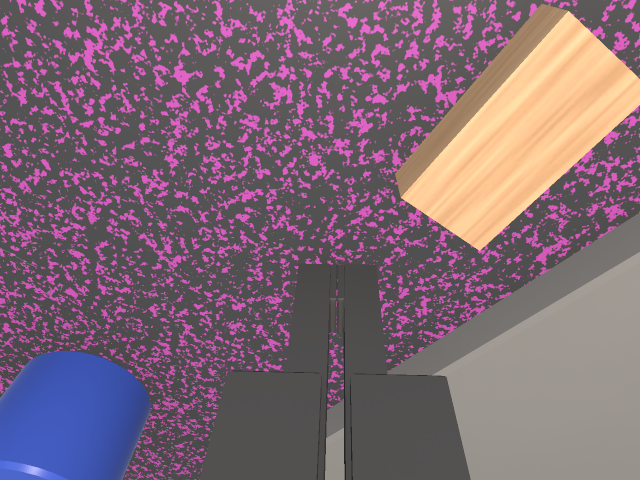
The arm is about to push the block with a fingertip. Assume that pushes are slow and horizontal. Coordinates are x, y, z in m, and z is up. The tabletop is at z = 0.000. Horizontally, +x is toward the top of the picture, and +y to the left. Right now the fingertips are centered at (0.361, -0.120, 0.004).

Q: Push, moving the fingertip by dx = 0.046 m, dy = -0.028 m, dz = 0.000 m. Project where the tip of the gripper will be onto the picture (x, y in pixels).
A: (458, 133)

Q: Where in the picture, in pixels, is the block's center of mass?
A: (508, 138)

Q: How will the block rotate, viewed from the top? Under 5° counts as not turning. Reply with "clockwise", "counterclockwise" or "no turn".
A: clockwise

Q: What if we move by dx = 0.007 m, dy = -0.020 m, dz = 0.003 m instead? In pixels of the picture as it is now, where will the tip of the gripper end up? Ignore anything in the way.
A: (407, 271)

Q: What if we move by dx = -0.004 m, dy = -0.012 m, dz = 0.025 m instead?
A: (383, 357)

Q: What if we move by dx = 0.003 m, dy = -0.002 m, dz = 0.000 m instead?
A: (344, 272)

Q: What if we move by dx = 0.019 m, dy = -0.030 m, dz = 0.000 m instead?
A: (448, 229)
